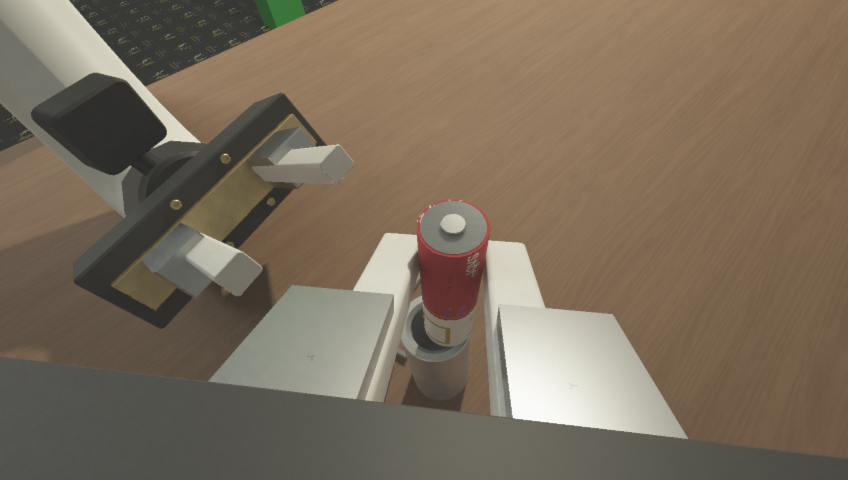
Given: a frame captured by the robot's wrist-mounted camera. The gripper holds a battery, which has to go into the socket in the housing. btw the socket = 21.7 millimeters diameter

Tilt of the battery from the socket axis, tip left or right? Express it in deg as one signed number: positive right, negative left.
-2
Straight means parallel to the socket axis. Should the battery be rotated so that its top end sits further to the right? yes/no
no
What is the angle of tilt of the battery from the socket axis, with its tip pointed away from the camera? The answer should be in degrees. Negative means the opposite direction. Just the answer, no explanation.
1
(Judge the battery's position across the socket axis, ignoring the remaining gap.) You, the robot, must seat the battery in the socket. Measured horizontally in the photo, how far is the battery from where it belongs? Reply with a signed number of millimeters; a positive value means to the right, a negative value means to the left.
+6 mm
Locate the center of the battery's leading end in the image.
[448, 323]
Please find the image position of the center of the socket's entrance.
[434, 325]
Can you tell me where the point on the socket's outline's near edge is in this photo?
[436, 349]
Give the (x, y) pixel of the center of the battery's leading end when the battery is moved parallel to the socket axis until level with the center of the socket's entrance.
[448, 324]
